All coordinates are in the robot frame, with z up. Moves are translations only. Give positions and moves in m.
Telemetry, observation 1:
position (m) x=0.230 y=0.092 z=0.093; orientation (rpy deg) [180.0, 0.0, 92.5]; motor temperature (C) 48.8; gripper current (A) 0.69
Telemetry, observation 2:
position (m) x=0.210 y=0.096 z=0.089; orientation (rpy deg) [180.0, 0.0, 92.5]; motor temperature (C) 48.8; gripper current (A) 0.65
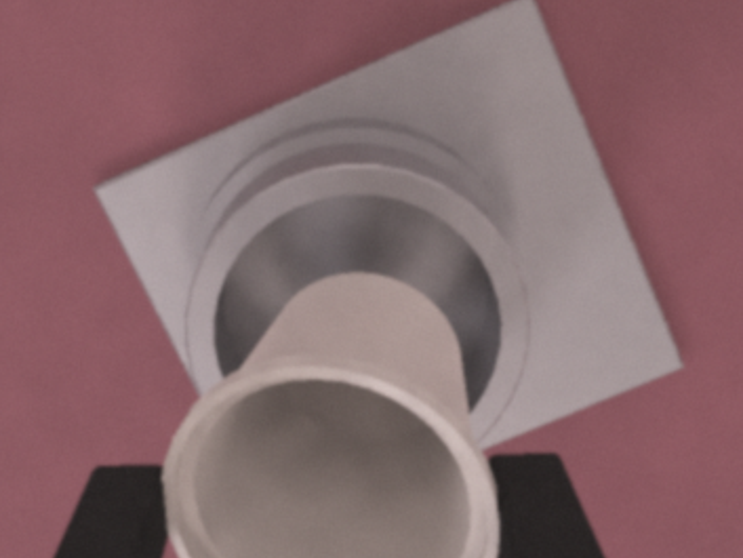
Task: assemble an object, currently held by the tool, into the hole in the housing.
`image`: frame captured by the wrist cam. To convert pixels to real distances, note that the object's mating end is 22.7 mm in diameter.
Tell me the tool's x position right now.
0.210
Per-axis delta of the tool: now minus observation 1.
x=-0.020 y=0.004 z=-0.004
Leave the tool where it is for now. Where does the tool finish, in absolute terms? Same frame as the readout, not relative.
x=0.210 y=0.096 z=0.089
